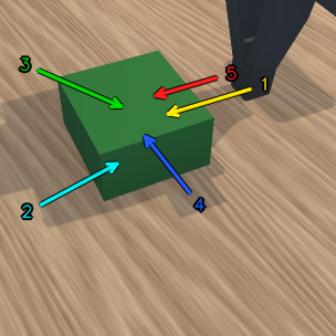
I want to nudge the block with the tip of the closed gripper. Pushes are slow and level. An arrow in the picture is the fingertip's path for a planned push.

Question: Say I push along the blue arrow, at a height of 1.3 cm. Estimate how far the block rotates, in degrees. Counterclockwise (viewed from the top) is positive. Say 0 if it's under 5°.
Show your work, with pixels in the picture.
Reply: The push goes from (189, 192) to (145, 136).
In the picture, it goes mostly up.
The center of mass is at (133, 120).
The push's line passes through the center of mass.
Pushing up, through the center of mass, slides it with almost no turn.
Answer: 0
